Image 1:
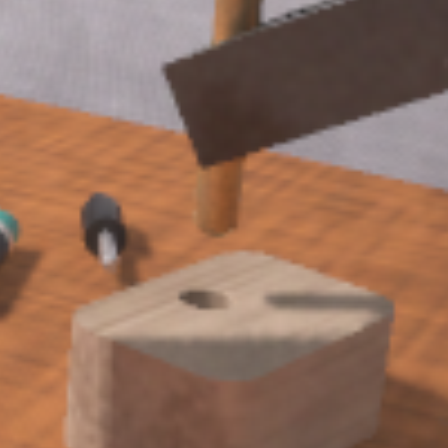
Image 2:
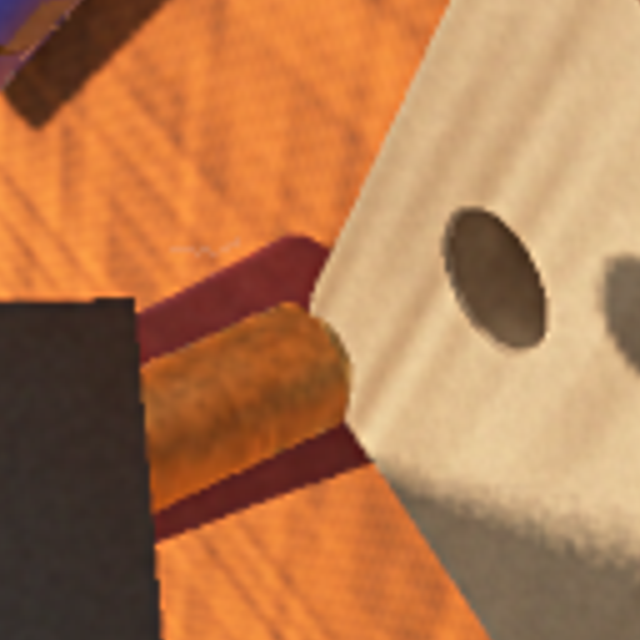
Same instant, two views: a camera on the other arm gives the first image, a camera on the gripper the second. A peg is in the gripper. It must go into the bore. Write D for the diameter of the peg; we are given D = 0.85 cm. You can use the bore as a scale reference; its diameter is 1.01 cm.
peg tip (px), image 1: [214, 231]
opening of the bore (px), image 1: [207, 298]
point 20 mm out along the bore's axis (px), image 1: [217, 198]
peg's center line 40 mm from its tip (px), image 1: [237, 22]
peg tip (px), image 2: [327, 355]
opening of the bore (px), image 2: [494, 281]
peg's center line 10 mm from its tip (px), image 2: [198, 414]
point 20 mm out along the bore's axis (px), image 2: [245, 391]
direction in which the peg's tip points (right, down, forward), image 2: [0.87, -0.34, 0.35]
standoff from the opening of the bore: 13.6 mm
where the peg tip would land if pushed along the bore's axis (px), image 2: [494, 282]
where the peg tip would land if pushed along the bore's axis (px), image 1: [207, 298]
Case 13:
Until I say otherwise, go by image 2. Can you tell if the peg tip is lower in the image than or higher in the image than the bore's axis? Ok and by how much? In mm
0.0 mm
